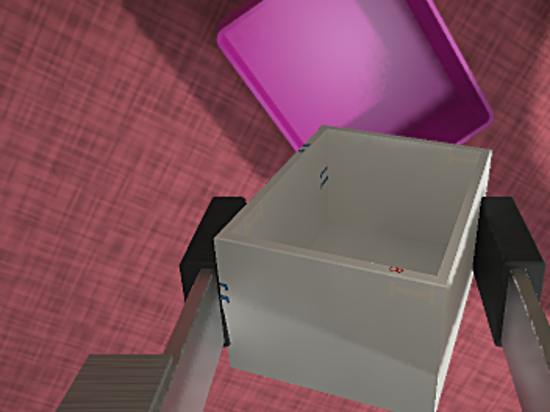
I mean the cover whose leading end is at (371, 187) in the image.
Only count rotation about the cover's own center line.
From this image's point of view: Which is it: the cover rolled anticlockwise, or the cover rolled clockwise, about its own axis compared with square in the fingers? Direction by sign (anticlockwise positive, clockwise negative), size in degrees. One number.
-18
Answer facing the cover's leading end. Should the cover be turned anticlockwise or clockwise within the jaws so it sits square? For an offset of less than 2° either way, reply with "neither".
Anticlockwise
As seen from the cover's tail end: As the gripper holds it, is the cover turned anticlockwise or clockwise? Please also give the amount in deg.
18° anticlockwise
